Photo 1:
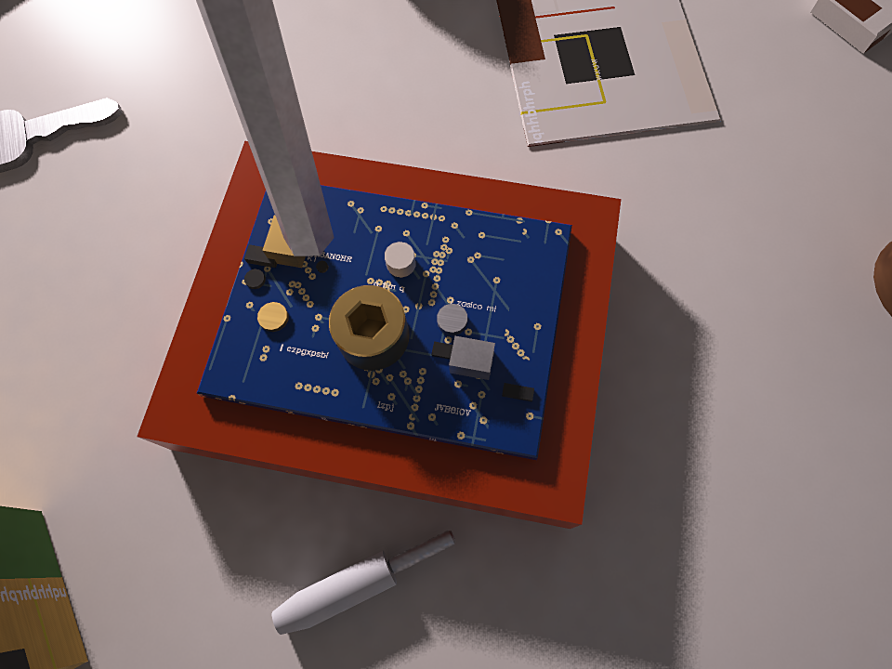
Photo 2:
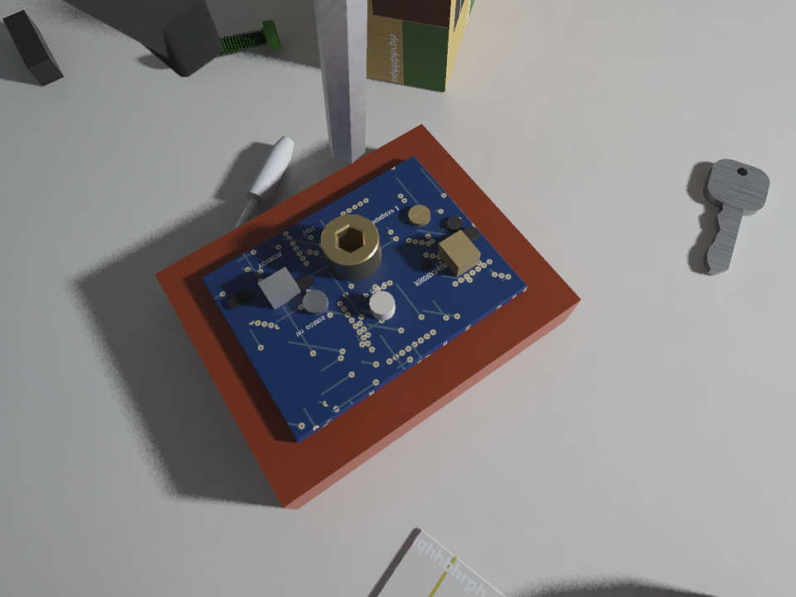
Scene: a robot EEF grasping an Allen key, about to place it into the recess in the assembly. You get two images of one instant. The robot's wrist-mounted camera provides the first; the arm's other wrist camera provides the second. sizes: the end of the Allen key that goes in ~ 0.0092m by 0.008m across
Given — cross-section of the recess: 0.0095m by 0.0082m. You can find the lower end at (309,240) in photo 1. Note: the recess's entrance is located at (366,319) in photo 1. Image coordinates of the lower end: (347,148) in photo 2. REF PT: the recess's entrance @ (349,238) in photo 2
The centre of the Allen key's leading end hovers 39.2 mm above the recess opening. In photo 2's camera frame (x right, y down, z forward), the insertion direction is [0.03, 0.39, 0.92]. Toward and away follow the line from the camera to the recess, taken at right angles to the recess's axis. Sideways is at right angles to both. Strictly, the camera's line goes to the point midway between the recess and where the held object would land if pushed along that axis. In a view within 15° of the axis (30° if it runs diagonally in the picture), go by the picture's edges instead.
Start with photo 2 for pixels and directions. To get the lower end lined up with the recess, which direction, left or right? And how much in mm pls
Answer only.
left, 4.3 mm

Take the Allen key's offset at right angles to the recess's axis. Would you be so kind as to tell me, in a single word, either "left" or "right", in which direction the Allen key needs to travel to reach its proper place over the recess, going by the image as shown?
left

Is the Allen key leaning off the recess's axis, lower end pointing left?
yes

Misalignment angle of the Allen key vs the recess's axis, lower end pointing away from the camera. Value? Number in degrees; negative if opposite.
8.7

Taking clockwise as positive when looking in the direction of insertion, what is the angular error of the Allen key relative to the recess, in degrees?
-12.3°

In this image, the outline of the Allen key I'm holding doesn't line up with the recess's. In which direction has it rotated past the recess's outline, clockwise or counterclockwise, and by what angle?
Counterclockwise, 12.3°.

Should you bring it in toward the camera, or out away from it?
In toward the camera

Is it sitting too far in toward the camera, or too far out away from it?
Too far out away from it
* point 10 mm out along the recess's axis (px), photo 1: (360,303)
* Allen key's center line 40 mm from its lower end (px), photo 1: (250,52)
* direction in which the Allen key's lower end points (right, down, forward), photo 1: [-0.01, 0.50, 0.87]
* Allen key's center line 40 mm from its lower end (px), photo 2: (341,21)
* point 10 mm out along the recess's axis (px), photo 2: (345,221)
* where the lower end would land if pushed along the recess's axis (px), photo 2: (362,230)
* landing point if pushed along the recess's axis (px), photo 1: (347,316)

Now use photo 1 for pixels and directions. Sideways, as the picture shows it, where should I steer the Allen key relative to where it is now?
Further right
